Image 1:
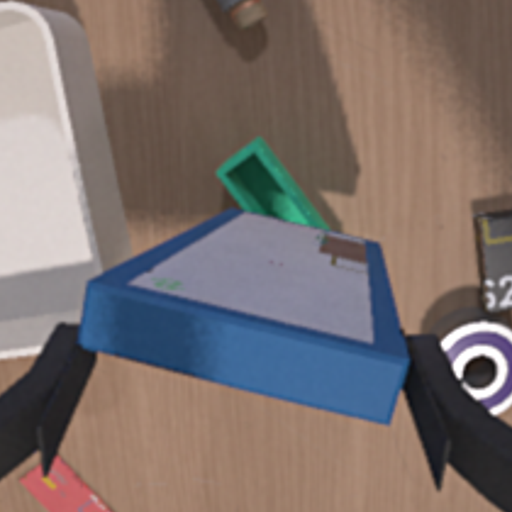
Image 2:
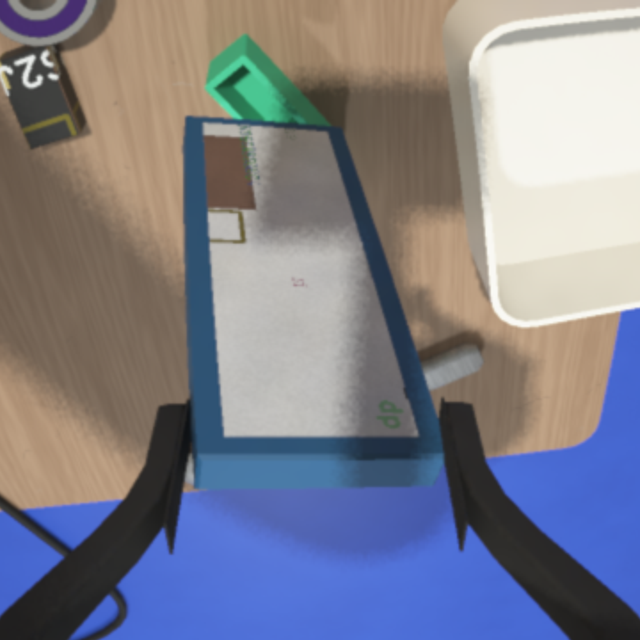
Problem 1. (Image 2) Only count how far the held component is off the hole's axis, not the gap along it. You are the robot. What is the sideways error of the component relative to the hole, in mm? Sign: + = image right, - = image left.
-5.6 mm
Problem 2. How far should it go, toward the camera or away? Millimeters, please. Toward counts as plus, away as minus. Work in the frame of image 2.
-3.1 mm
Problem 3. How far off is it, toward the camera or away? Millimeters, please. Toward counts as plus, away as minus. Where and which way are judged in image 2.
+3.1 mm
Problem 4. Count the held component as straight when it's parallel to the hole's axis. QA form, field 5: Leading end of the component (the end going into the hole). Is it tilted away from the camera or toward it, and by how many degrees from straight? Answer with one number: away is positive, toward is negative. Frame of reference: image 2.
-6°
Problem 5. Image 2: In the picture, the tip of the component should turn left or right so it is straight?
right
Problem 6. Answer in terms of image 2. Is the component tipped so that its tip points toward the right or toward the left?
Its tip points toward the left.
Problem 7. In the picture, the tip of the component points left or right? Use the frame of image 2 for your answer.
left
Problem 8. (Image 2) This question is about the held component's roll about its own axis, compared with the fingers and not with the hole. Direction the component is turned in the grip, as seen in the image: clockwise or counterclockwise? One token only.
clockwise
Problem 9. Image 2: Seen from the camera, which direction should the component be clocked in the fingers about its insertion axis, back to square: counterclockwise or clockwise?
counterclockwise
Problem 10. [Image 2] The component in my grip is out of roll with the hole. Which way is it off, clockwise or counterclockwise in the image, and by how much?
Counterclockwise, by 42°.
